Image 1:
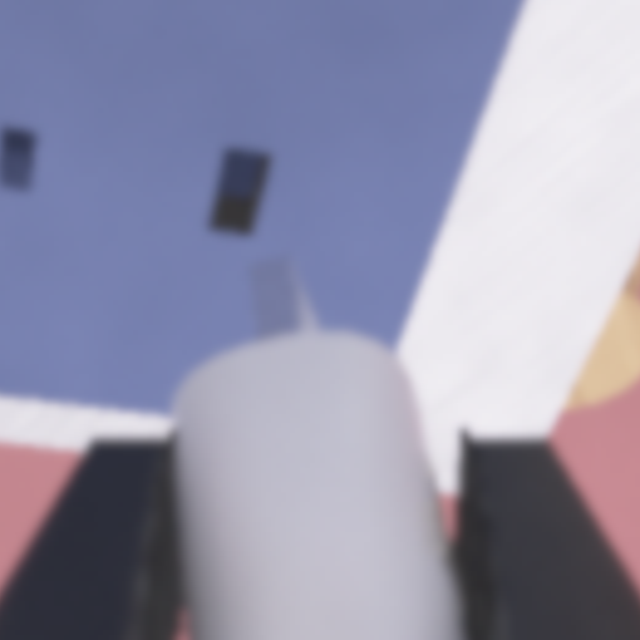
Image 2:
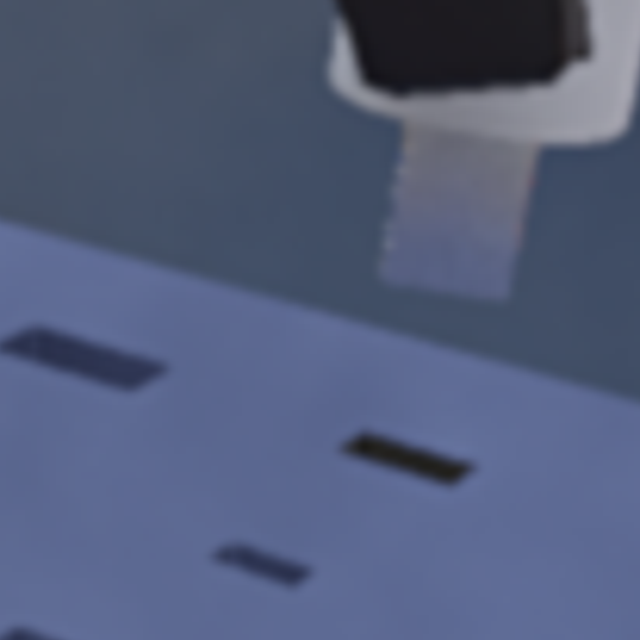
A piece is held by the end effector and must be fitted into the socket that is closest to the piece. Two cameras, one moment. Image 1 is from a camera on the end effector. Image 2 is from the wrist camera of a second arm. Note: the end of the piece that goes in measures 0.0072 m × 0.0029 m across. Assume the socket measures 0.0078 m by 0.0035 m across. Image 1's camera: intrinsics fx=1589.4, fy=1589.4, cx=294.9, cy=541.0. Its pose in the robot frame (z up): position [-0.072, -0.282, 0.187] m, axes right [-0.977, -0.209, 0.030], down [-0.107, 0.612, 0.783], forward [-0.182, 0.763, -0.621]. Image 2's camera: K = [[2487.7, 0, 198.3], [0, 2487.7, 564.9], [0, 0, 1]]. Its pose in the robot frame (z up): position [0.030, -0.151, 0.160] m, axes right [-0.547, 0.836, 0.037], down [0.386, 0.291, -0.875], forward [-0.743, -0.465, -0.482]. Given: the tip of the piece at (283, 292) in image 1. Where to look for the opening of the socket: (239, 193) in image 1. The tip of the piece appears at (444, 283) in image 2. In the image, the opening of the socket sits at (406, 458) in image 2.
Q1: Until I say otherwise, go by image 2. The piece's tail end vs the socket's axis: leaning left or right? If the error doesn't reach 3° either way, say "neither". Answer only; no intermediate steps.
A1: right
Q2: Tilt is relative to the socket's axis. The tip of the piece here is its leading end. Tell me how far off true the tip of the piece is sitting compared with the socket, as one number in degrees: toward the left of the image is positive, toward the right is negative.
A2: 4.9°
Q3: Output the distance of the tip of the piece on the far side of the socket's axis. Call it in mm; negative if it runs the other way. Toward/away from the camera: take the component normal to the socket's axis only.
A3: 2.7
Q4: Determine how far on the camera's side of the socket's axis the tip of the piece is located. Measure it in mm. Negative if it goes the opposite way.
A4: -2.7
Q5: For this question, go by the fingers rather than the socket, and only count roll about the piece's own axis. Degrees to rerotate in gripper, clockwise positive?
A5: +14.4°
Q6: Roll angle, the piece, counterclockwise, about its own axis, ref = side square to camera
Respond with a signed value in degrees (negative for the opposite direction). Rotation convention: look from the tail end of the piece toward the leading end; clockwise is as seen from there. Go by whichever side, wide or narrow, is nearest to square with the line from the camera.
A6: 3.0
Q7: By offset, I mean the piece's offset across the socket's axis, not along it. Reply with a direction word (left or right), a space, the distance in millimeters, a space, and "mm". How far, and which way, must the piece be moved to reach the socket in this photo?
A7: left 1.2 mm
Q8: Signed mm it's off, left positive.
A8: -1.2 mm
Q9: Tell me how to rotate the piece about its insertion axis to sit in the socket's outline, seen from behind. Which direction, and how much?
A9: Clockwise, 27.4 degrees
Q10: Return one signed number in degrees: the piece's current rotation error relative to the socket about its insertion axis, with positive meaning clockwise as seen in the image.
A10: -27.4
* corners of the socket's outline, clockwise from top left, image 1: (224, 146), (273, 153), (252, 237), (206, 230)
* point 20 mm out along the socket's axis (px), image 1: (241, 394)
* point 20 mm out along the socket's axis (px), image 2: (435, 127)
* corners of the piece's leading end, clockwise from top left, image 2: (382, 265), (506, 284), (507, 301), (380, 282)
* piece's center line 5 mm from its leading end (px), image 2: (459, 200)
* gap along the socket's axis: 10.0 mm
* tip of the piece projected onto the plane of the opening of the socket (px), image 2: (429, 440)
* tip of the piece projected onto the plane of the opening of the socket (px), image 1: (279, 198)
